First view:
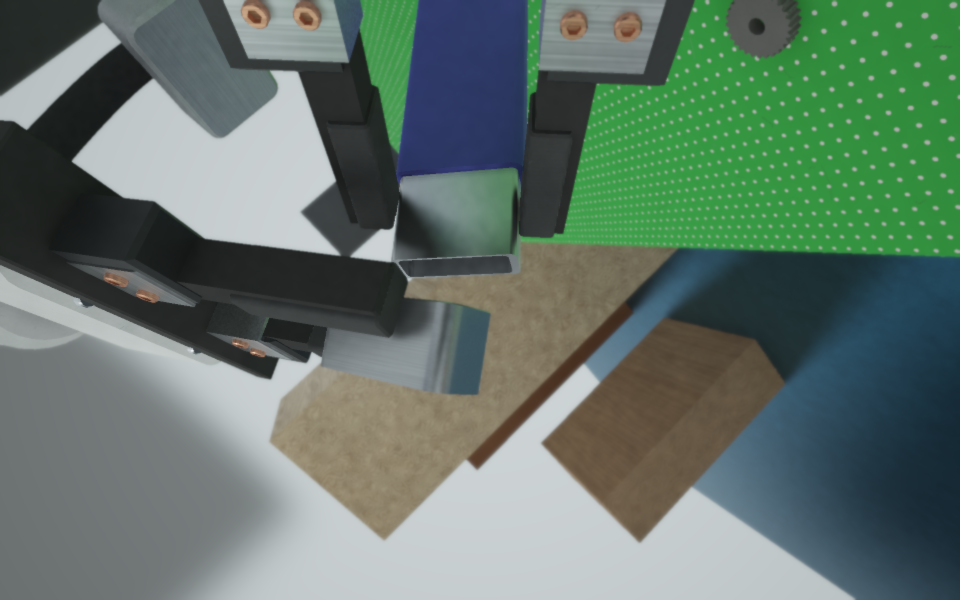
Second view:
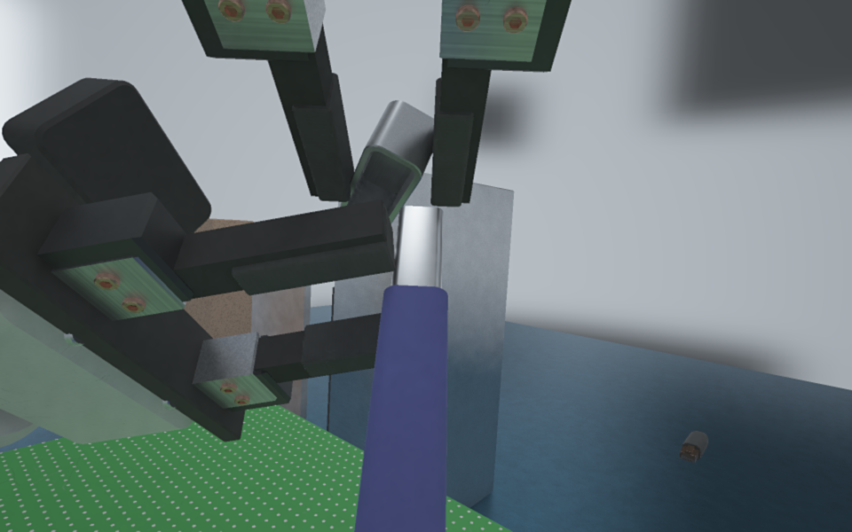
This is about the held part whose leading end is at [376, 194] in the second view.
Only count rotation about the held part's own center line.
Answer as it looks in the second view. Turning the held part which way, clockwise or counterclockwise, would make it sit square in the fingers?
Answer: Counterclockwise
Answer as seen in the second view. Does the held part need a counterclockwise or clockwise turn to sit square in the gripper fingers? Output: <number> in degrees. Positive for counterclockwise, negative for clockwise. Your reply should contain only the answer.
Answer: 21
